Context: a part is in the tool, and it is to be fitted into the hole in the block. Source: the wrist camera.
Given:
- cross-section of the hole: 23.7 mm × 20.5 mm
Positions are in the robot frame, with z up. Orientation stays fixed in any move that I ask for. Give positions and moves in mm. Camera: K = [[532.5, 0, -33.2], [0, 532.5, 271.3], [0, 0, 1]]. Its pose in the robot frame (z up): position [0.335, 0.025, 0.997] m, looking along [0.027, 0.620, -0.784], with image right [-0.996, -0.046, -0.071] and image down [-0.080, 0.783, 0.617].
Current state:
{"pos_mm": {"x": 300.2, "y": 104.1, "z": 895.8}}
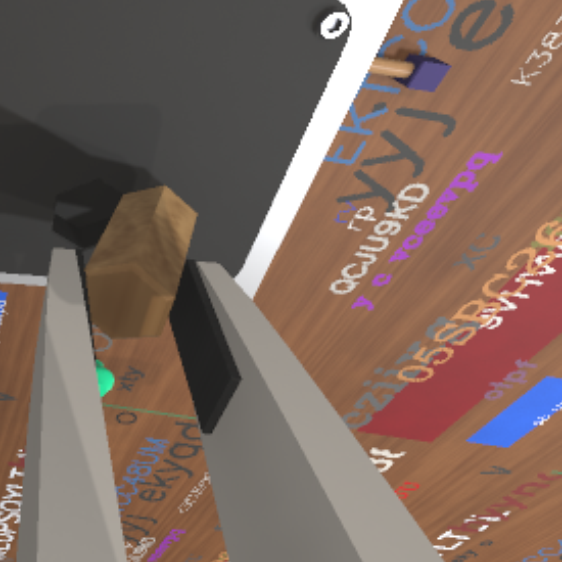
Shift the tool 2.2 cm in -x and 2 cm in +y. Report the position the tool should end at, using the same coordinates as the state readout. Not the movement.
{"x": 278.2, "y": 124.1, "z": 895.8}
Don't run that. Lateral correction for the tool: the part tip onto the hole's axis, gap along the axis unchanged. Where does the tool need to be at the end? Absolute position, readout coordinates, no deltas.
{"x": 316.4, "y": 108.3, "z": 895.8}
